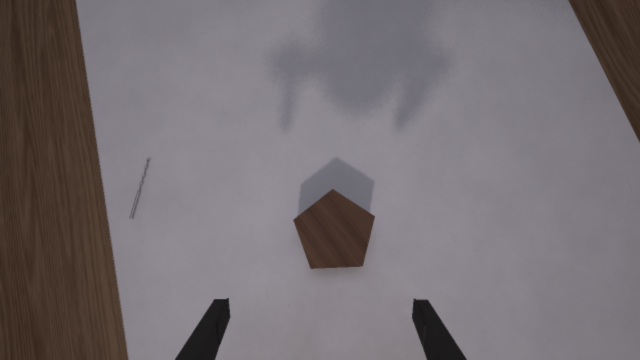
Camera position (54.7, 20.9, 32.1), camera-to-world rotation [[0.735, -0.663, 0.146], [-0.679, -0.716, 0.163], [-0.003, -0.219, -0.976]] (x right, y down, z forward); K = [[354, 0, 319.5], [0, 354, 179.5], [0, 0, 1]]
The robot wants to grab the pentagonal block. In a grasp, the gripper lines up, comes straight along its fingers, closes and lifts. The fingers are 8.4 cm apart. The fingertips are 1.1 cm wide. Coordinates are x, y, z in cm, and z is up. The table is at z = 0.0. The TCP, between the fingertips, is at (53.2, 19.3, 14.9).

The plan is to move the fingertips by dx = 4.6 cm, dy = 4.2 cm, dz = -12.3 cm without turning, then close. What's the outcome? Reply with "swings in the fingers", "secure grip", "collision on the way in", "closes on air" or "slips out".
secure grip

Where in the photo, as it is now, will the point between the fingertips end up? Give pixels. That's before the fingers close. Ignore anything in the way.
(327, 209)
